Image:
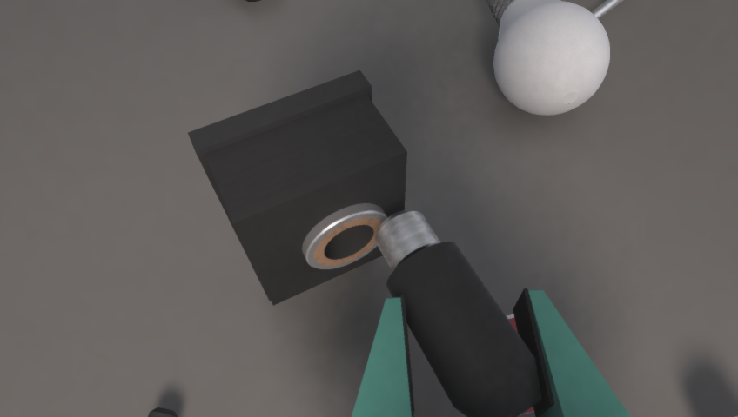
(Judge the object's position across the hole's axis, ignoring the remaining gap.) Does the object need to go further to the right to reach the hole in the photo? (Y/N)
N
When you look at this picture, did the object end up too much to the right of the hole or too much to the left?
right
